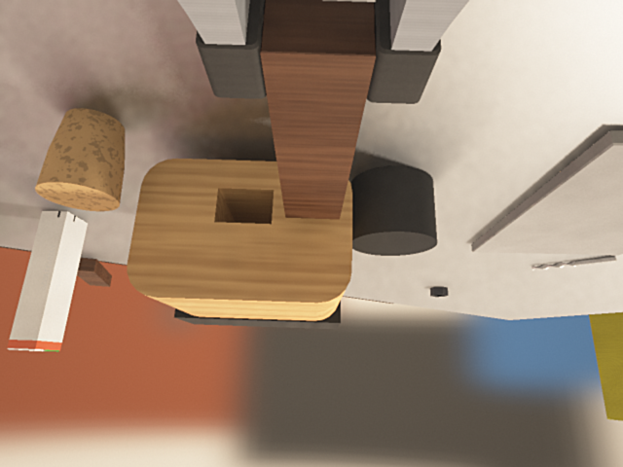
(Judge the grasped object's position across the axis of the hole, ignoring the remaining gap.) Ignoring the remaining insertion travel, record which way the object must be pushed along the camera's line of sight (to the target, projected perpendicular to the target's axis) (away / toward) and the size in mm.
Away, 7 mm
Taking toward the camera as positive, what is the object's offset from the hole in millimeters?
7 mm
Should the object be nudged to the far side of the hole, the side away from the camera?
Yes
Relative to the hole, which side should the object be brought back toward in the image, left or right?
Left
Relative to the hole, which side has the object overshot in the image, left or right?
Right
